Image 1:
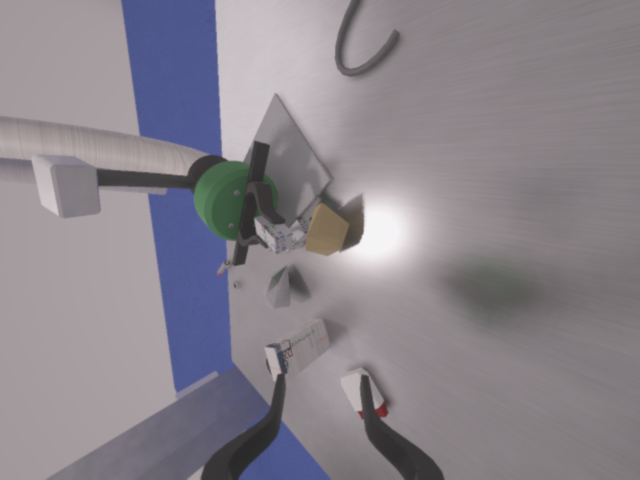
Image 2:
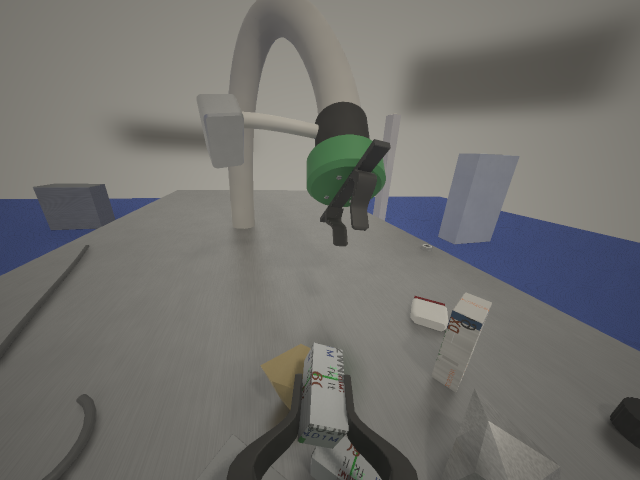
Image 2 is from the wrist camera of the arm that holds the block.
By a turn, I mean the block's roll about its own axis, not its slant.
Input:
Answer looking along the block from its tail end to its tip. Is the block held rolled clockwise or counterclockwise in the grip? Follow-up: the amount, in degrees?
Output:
clockwise, 20.0°
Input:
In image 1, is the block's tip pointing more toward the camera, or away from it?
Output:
toward
